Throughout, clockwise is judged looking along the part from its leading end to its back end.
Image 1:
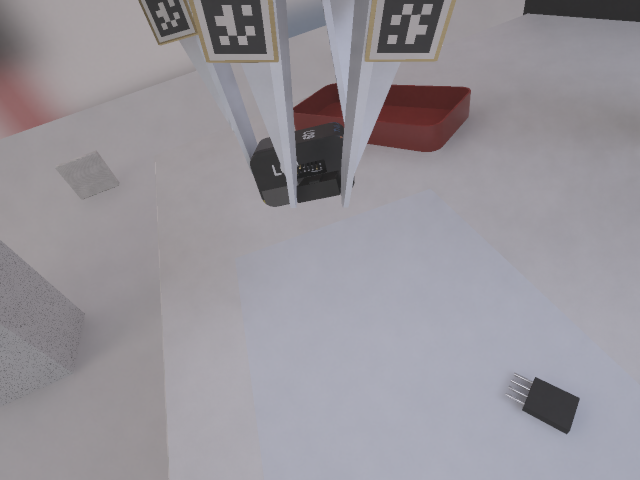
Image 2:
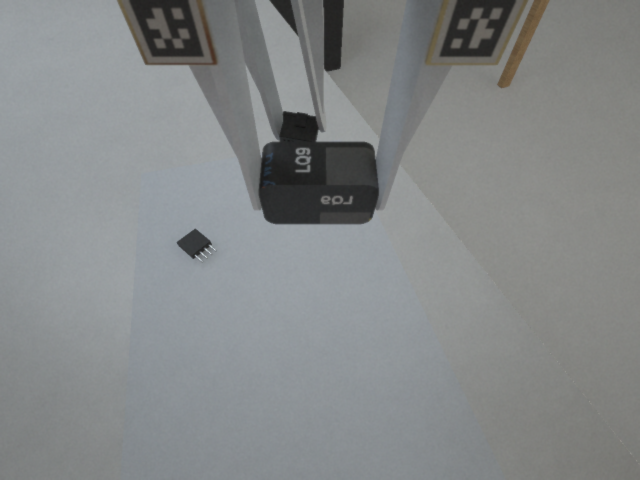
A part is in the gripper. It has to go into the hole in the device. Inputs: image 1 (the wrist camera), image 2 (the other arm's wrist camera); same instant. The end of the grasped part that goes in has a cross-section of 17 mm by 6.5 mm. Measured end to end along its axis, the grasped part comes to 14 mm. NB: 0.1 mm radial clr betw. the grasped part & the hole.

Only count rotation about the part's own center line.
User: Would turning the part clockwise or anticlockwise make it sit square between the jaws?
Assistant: anticlockwise

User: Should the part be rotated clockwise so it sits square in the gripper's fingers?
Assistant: no
